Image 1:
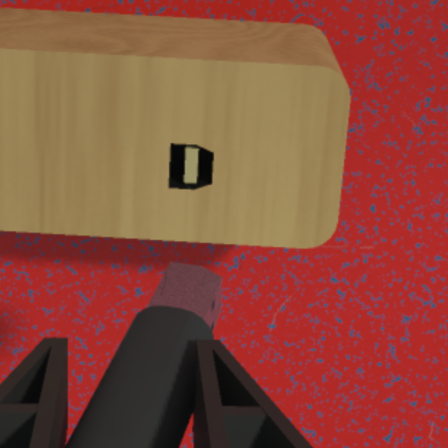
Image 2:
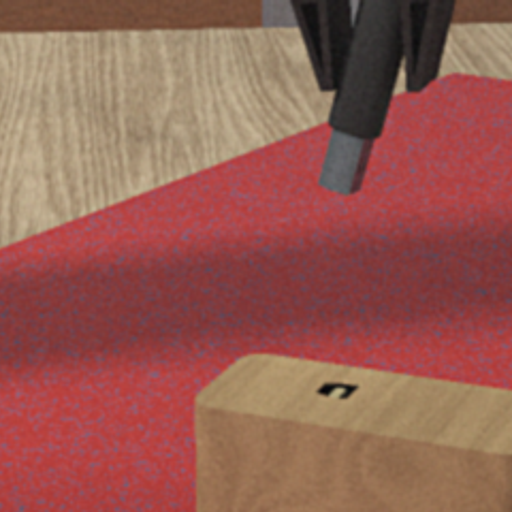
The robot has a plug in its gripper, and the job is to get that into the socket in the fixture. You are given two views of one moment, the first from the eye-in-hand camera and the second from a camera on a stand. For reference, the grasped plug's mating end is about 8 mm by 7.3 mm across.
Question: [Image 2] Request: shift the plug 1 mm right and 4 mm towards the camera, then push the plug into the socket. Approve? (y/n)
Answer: No. Swing the plug's rear end 14° left and 2° towards the camera, pivoting on its tip. Then make that move, and guide it straight in.
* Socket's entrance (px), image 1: [191, 167]
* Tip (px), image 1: [196, 289]
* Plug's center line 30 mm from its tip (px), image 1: [131, 429]
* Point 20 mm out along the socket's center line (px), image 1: [187, 208]
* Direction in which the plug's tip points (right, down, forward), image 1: [0.25, -0.41, 0.88]
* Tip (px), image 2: [337, 188]
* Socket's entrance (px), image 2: [336, 390]
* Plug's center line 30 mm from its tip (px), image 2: [378, 41]
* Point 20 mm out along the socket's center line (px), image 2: [339, 300]
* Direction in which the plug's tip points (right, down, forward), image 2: [-0.23, 0.86, 0.46]
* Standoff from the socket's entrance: 43 mm
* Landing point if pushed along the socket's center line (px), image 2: [332, 383]
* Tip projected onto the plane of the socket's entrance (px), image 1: [202, 183]
